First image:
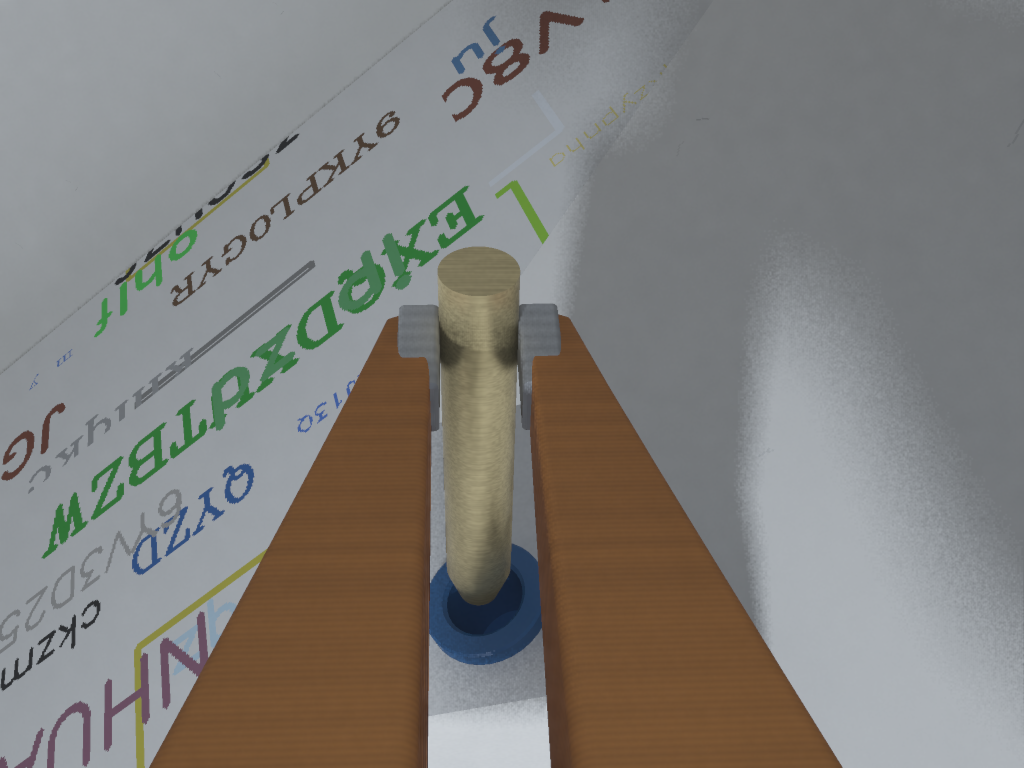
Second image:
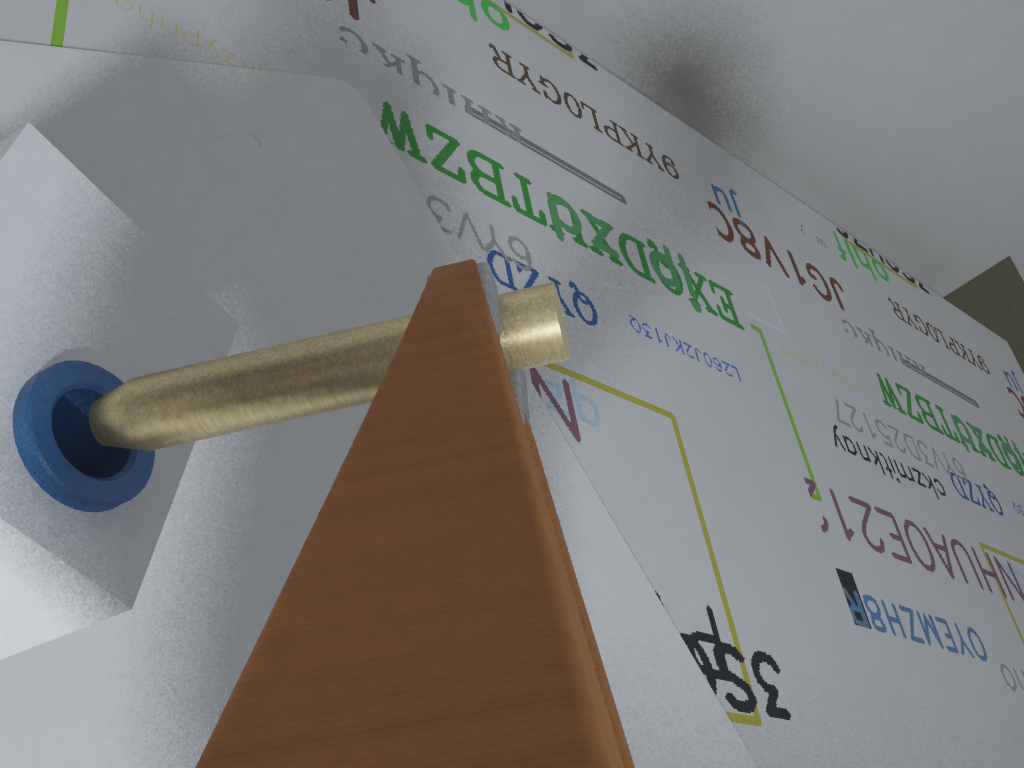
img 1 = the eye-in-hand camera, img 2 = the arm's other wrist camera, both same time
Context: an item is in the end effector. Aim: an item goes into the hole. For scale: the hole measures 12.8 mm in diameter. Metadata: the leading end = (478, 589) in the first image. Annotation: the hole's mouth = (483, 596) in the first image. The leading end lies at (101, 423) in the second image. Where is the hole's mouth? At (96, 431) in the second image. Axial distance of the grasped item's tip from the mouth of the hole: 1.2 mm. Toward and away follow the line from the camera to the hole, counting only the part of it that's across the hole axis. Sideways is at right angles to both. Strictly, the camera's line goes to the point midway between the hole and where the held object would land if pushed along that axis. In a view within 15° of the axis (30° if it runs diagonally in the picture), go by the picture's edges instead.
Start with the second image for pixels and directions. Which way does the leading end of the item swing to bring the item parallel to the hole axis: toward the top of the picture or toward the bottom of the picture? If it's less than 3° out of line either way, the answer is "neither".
Down
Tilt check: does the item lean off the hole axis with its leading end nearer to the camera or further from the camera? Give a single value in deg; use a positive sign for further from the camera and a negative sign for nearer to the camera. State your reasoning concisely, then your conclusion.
If it were straight, the item would be seen about 45° from end-on
It's seen about 61° from end-on
Its back end leans 61 - 45 = 16° further from the camera, so its leading end points nearer to the camera
Final answer: -16
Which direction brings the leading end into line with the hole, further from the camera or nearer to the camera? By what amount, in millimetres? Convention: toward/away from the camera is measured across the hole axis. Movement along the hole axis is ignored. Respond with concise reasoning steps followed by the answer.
The second image: leading end at (101, 423), hole at (96, 431)
The first image: leading end at (478, 589), hole at (483, 596)
Let g be the gap along the axis, d the offset away from the second image's camera, and s the offset downward in the second image
s ≈ -0.6 mm
In the second image it looks 1.1 mm out along the axis: 0.71 g + 0.71 d = 1.1
In the first image it looks 0.0 mm across the axis (right is positive): 0.84 d + 0.54 s = 0.0
Solving: g = 1.2 mm, d = 0.4 mm
Final answer: Nearer, 0.4 mm
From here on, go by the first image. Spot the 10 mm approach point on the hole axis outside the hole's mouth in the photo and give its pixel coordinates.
(462, 565)
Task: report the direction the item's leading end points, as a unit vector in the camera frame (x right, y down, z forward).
[-0.02, 0.74, 0.68]
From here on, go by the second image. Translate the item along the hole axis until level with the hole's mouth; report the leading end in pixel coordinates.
(95, 426)
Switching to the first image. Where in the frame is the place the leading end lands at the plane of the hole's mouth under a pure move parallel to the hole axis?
(481, 592)
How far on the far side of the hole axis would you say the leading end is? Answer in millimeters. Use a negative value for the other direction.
0.7
